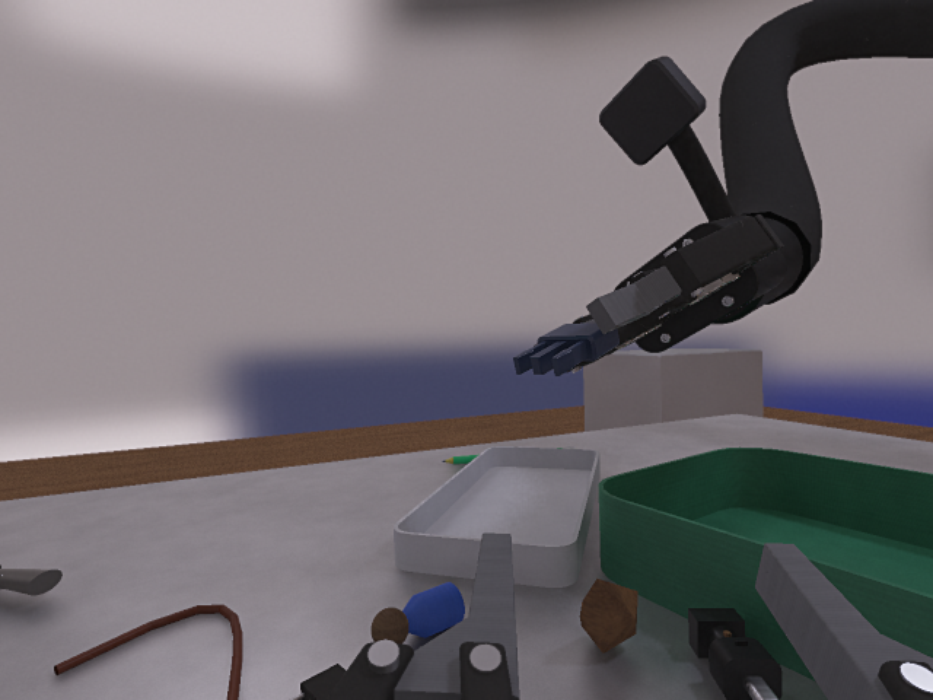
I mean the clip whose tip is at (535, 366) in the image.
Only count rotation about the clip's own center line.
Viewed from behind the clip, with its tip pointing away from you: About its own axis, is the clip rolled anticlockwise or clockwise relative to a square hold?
anticlockwise
